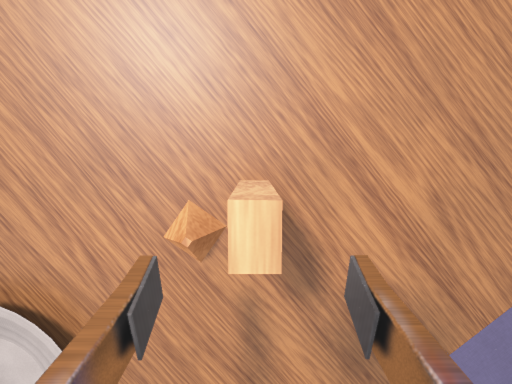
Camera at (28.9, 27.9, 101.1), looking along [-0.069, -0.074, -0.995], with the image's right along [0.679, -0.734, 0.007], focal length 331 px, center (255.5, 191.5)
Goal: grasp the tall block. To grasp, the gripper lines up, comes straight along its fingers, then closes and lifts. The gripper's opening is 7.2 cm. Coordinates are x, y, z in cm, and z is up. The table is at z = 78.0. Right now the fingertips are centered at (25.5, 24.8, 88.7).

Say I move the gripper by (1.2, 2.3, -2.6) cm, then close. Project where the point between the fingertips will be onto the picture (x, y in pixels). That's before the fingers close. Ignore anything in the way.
(233, 204)

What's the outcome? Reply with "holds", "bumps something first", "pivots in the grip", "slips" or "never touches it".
holds

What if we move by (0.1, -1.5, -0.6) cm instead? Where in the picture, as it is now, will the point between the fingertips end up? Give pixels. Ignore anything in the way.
(282, 294)

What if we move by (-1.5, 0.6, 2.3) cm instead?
(207, 325)

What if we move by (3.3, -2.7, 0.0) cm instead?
(362, 262)
